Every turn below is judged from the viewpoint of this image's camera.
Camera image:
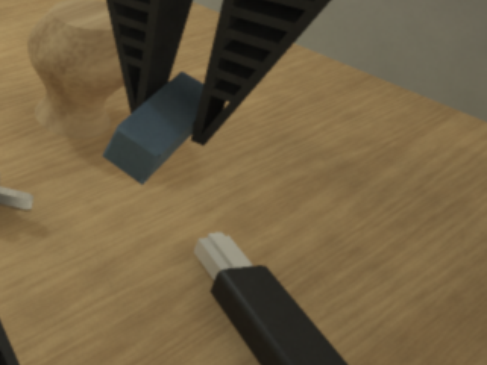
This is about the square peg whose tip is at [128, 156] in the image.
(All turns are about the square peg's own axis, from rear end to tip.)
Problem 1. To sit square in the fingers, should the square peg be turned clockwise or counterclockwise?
Counterclockwise
